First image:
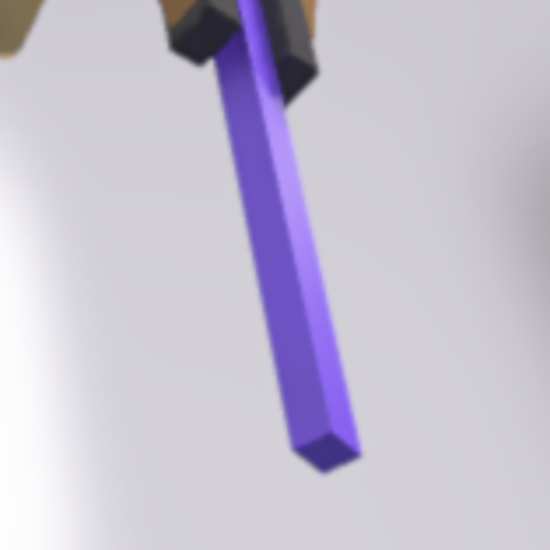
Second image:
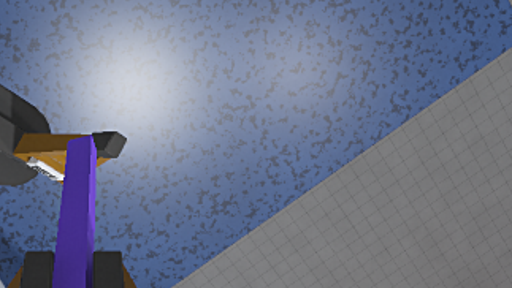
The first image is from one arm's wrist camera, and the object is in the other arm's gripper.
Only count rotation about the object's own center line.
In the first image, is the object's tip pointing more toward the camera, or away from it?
toward

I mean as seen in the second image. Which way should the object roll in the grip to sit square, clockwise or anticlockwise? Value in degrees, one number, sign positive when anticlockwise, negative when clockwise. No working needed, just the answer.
-16

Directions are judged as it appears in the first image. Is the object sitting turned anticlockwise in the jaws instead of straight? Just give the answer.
no

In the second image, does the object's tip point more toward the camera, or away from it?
away

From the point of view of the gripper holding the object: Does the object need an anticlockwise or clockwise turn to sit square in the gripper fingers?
clockwise
